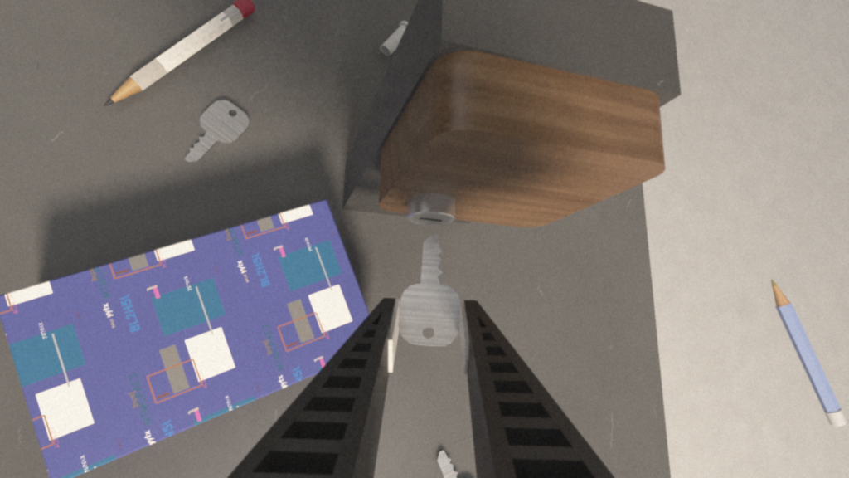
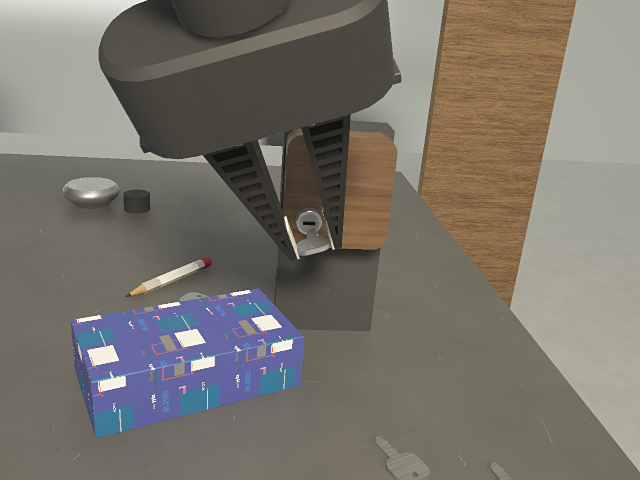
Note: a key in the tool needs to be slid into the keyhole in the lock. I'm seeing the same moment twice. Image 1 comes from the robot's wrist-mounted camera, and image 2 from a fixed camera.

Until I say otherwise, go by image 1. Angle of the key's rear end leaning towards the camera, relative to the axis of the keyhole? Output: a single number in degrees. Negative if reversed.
2
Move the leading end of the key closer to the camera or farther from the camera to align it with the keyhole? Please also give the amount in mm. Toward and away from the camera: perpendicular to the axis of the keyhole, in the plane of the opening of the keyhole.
Closer, 2.8 mm
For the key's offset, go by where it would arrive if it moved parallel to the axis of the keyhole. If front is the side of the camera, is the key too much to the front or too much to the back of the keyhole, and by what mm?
Too much to the back, 2.8 mm.
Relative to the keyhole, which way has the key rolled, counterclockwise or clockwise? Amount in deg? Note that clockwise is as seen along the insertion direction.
Counterclockwise, 19 deg
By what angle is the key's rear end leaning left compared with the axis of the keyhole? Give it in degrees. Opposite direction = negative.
3
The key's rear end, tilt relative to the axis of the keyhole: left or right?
Left
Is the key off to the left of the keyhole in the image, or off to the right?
It's off to the right.
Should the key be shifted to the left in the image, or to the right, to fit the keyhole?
It should be shifted to the left.
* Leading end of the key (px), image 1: (434, 235)
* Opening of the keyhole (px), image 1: (431, 219)
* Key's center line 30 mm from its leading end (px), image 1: (429, 317)
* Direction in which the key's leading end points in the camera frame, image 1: [0.07, -0.96, 0.26]
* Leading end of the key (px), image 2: (312, 229)
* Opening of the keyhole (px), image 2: (309, 223)
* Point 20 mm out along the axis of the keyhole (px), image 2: (311, 234)
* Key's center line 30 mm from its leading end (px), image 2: (313, 245)
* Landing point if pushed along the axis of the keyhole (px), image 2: (312, 226)
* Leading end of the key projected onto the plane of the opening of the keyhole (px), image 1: (435, 221)
